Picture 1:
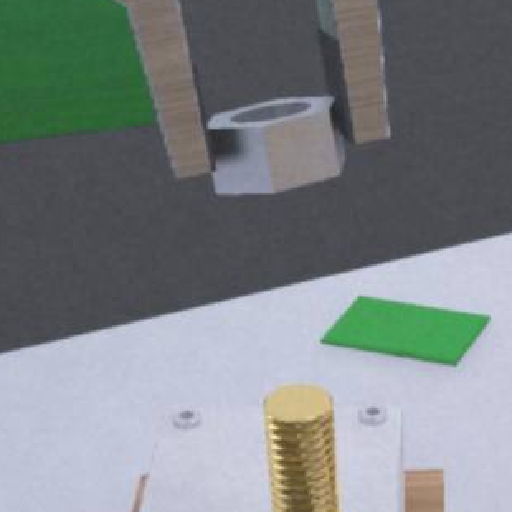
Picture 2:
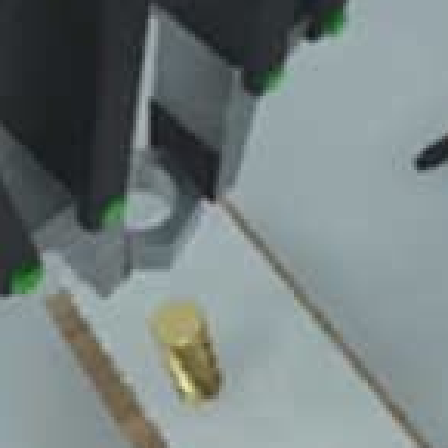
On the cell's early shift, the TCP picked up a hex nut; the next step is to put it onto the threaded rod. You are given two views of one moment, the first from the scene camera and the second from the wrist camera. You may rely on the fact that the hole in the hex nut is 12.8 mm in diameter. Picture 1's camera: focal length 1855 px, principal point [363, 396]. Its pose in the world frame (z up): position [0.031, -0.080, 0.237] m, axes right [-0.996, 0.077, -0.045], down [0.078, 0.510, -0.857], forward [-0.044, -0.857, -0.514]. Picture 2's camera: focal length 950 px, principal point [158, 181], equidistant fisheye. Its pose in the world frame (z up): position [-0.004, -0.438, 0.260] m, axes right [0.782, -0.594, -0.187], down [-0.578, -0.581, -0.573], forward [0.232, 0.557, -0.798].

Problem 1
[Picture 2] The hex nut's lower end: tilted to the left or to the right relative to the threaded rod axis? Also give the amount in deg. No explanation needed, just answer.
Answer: left, 10°
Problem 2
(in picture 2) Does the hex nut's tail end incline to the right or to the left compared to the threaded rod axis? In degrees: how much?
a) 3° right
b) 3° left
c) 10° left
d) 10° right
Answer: d
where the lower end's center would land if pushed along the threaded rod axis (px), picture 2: [176, 322]
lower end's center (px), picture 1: [282, 177]
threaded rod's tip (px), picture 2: [176, 321]
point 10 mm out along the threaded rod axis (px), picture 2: [168, 299]
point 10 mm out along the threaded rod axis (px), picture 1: [294, 348]
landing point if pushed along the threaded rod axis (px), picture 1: [298, 400]
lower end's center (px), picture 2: [139, 222]
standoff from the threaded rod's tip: 40.3 mm
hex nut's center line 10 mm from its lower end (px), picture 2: [139, 195]
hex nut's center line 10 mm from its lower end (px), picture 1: [270, 113]
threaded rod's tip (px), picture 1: [298, 400]
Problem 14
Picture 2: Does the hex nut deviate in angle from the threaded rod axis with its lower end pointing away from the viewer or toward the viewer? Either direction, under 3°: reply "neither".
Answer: away
